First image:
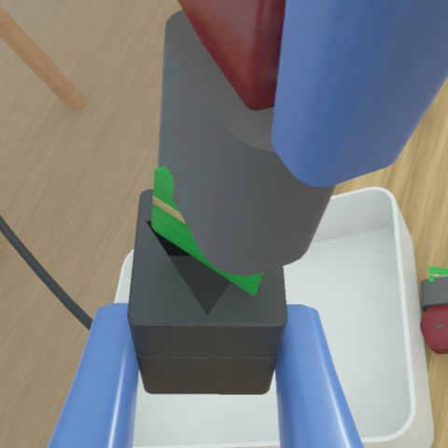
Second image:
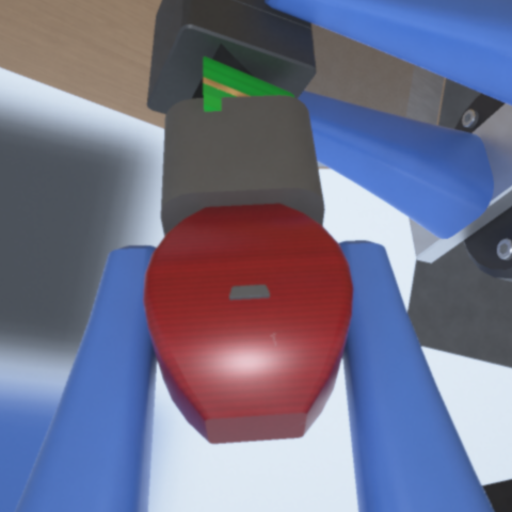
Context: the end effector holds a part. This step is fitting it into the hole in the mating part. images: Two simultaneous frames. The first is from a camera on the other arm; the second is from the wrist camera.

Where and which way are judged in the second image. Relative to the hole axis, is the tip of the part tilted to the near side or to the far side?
Far side
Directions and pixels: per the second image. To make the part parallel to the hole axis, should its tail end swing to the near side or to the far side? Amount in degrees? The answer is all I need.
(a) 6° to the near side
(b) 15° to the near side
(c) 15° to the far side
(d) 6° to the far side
d
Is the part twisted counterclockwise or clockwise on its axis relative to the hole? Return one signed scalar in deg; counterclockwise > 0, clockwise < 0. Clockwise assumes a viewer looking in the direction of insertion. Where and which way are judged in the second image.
25
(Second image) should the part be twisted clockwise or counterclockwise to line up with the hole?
clockwise
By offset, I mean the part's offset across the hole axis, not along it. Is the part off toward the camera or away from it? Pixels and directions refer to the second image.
toward
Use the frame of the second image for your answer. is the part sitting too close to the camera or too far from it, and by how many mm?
too close to the camera, 1.7 mm
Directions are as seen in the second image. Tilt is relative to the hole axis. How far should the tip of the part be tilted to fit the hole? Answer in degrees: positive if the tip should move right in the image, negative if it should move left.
+2°
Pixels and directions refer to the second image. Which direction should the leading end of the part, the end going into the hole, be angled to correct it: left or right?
right
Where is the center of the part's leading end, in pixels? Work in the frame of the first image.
[222, 241]
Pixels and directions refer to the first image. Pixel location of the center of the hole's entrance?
[208, 250]
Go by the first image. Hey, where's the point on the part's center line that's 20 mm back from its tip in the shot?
[247, 128]
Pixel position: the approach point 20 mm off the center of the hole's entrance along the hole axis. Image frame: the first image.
[208, 143]
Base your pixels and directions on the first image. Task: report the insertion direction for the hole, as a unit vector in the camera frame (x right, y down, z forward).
[-0.02, 0.57, 0.82]
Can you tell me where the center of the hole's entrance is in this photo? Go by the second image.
[229, 90]
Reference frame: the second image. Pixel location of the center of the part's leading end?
[235, 94]
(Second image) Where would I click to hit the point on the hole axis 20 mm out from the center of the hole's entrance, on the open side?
[229, 184]
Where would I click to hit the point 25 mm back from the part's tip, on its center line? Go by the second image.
[242, 209]
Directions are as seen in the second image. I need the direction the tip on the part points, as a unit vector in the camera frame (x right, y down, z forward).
[-0.07, -0.78, 0.63]
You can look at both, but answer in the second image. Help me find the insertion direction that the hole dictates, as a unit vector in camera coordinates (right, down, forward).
[-0.03, -0.84, 0.55]
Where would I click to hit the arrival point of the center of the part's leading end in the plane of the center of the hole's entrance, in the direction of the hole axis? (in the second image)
[235, 83]
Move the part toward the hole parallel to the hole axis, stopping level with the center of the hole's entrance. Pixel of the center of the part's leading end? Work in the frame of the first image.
[221, 252]
